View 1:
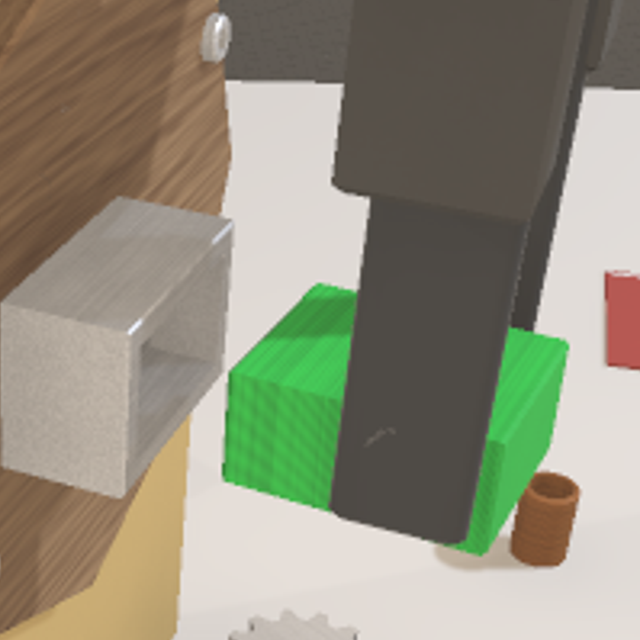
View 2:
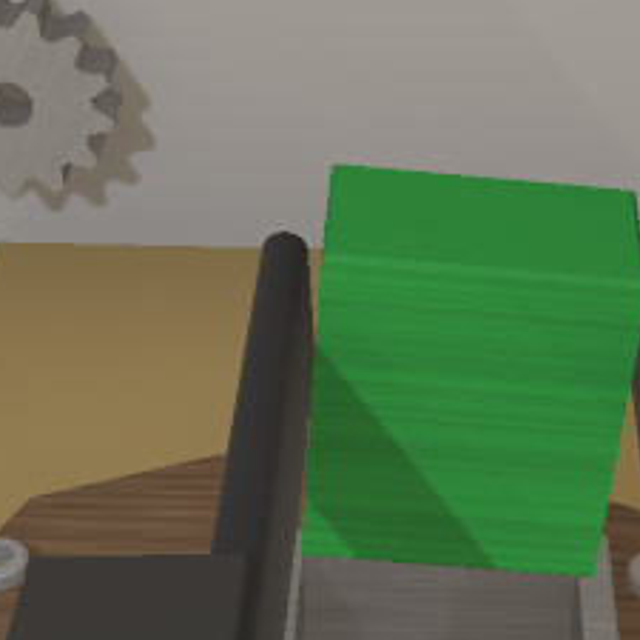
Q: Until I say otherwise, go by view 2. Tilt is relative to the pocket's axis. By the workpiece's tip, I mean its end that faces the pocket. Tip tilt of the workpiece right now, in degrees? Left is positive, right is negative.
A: +4°

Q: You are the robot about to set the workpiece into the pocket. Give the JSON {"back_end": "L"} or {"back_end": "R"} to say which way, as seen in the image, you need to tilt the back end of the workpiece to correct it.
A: {"back_end": "L"}
